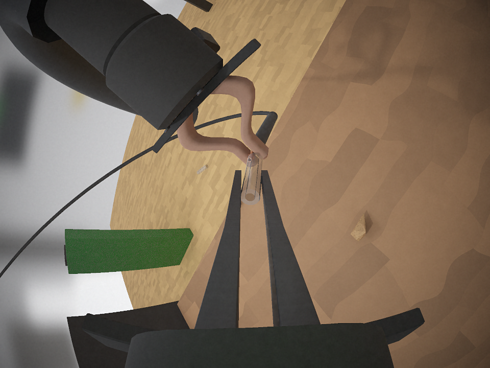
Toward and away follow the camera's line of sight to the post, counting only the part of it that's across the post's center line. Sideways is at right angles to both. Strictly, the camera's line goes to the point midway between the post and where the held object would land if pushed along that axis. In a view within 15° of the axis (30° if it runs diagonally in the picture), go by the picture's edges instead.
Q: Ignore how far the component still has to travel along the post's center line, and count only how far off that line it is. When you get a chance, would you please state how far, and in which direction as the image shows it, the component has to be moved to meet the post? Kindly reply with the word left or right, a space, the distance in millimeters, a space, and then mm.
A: left 3 mm

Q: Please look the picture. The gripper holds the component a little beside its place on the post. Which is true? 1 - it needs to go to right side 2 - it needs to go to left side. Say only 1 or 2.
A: 2

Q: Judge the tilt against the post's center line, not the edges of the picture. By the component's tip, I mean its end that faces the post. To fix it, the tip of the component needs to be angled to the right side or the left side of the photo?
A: It needs to be angled to the right side.

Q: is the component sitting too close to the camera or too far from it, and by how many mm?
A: too close to the camera, 5 mm

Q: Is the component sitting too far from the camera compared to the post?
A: No

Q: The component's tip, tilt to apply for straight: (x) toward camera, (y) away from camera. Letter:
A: x

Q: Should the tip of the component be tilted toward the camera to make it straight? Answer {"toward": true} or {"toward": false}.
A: {"toward": true}

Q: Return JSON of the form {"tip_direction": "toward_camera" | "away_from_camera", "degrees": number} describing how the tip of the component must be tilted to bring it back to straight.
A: {"tip_direction": "toward_camera", "degrees": 4}
